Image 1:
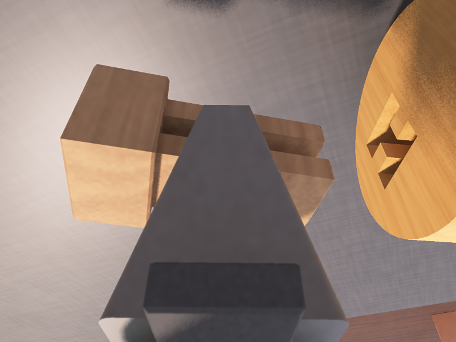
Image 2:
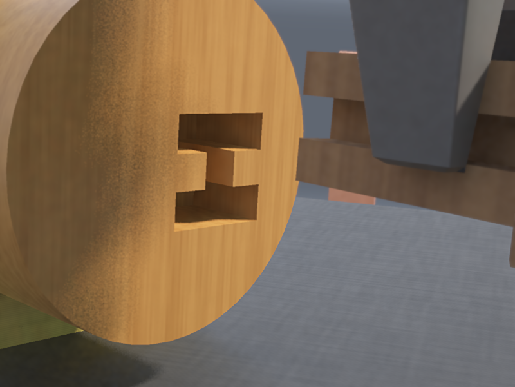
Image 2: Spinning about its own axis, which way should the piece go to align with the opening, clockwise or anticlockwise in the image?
It should go anticlockwise.
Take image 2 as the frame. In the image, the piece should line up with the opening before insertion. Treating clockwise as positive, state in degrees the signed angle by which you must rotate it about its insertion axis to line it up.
-2°
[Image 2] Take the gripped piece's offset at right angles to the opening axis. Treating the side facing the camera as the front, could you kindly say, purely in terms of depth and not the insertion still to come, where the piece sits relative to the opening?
Behind it
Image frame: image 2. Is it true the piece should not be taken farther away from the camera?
Yes
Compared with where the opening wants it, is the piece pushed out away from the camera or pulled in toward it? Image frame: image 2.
Pushed out
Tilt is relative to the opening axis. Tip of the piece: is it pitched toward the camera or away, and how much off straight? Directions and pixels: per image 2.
Away, 6°
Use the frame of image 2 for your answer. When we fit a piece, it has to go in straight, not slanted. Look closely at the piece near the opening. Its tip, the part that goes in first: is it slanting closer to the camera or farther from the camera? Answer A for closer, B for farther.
B
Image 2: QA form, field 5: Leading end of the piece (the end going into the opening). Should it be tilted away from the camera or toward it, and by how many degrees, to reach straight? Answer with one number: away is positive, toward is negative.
-6°
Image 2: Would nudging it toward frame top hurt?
Yes
